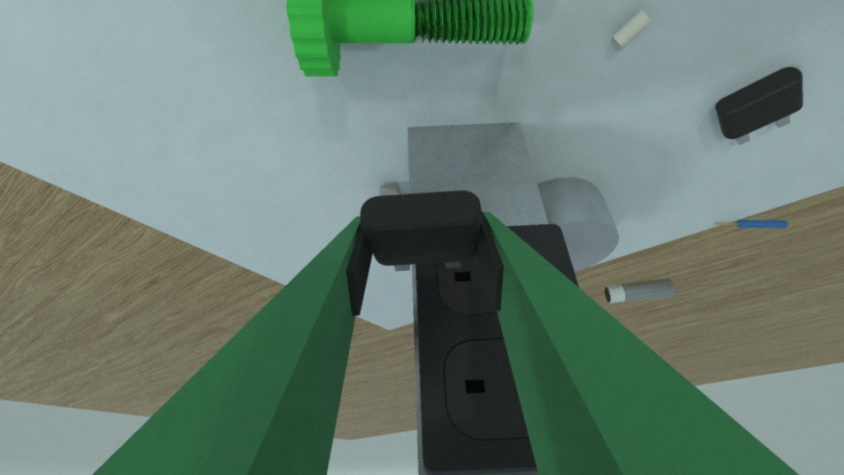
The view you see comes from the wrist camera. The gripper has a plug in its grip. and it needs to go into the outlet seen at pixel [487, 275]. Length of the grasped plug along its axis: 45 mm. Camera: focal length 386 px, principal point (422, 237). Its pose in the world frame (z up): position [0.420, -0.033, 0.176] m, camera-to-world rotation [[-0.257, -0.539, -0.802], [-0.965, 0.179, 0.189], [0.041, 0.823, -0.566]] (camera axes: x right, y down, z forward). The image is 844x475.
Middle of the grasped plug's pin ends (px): (427, 265)
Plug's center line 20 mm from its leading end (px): (424, 243)
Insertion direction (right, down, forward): [0.02, 0.57, 0.82]
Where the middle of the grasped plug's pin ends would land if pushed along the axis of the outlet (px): (427, 268)
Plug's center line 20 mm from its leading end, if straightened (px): (427, 240)
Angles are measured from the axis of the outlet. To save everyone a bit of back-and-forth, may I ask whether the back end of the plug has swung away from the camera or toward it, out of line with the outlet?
Toward
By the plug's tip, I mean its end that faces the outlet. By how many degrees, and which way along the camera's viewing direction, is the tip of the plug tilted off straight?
4° away from the camera
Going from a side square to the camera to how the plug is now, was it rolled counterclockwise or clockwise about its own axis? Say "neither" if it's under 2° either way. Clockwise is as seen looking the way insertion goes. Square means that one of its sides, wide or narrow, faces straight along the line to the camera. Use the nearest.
Clockwise
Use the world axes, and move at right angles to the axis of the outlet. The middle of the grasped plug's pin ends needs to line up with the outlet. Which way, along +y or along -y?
-y
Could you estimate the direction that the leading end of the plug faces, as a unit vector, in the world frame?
[-0.98, 0.18, -0.07]
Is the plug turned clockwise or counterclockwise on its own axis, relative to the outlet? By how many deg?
1° clockwise
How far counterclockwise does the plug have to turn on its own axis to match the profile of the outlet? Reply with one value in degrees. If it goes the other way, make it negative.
1
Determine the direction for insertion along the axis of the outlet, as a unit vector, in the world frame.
[-0.97, 0.24, 0.00]
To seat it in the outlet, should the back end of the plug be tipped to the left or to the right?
right
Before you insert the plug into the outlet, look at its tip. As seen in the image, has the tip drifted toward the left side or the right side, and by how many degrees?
The right side, 2 degrees
